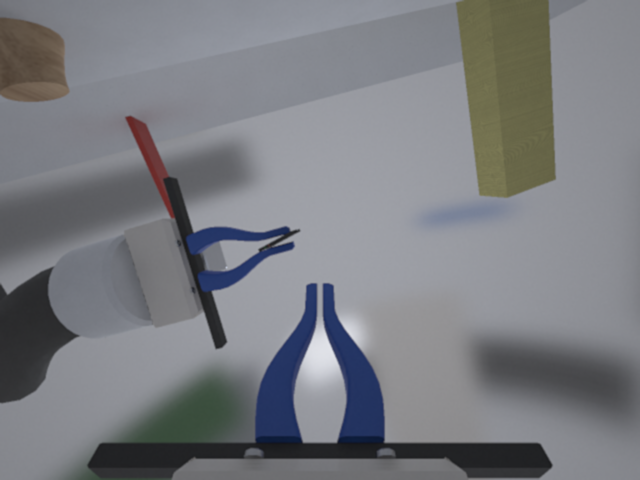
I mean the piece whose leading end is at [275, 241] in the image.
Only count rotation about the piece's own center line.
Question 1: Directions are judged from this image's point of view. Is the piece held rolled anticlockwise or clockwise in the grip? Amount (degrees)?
anticlockwise, 13°
